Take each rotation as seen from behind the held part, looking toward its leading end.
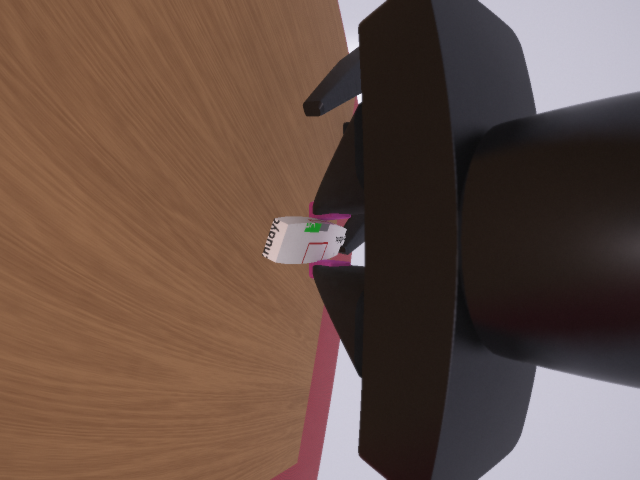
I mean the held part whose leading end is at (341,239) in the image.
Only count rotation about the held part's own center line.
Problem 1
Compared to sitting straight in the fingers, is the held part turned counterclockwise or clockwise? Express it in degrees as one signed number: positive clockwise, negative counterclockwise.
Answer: 22
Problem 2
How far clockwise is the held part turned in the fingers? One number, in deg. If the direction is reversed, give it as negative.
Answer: 22
